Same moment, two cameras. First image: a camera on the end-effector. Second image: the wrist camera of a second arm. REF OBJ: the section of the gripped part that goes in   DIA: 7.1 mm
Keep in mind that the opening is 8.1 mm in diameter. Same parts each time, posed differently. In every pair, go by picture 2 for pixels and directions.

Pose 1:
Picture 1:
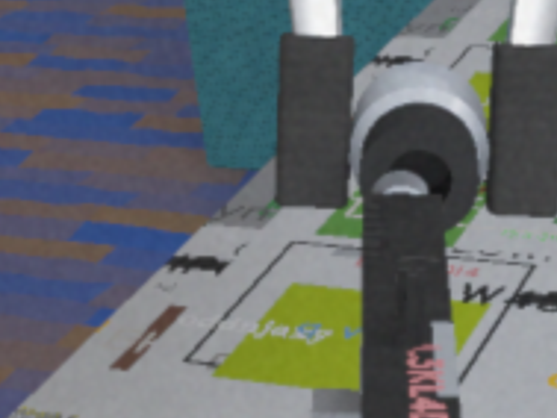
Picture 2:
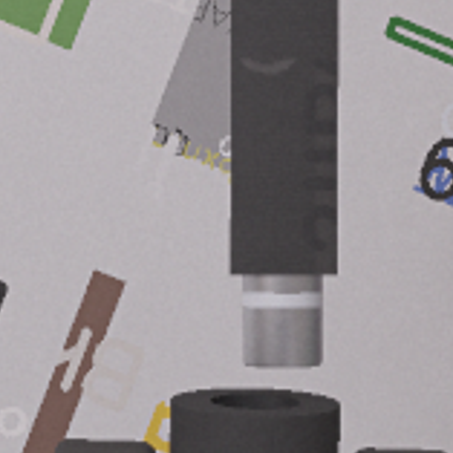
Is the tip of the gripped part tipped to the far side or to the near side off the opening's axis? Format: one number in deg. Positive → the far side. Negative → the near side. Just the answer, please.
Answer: -3.9
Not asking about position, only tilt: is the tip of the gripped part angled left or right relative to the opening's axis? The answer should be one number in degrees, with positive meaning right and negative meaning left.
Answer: 1.7
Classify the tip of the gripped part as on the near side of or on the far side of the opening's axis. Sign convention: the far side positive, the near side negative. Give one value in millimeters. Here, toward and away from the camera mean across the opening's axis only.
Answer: 1

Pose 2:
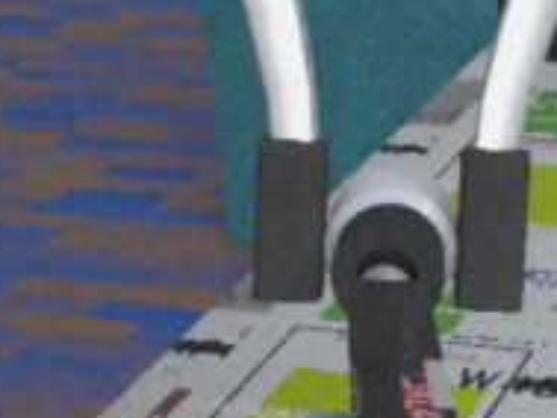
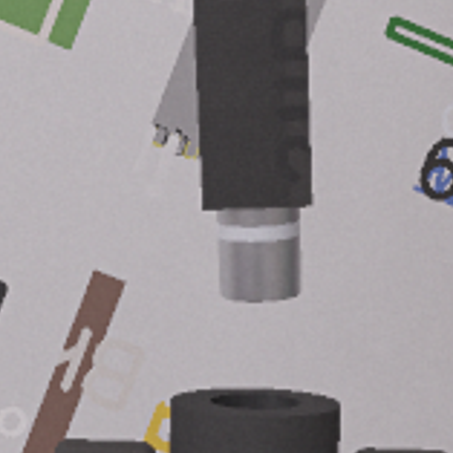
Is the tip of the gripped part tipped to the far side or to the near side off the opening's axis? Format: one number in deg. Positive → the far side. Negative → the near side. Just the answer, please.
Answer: 5.0
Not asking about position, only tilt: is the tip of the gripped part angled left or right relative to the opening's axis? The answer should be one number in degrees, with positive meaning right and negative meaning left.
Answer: 3.9
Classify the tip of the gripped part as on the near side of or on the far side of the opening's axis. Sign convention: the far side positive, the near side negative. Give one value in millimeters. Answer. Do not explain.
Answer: -1
